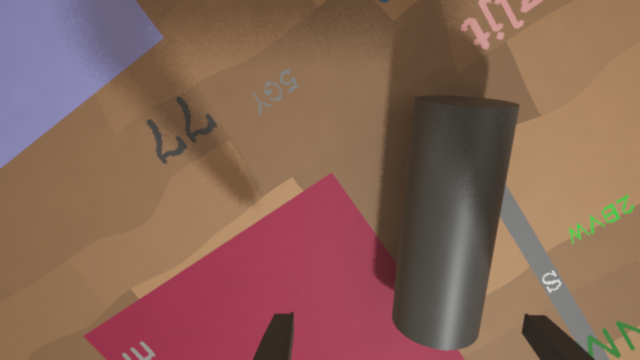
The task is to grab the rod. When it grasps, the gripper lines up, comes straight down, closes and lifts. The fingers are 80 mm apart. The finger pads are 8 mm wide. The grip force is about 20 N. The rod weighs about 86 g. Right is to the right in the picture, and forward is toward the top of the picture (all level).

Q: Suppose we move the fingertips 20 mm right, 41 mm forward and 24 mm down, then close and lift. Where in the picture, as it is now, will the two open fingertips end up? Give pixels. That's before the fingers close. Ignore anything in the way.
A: (349, 188) and (563, 189)

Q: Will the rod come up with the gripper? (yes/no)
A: yes

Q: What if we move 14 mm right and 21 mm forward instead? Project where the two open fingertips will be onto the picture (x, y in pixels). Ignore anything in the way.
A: (334, 267) and (573, 269)

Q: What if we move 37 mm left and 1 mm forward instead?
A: (188, 319) and (415, 320)
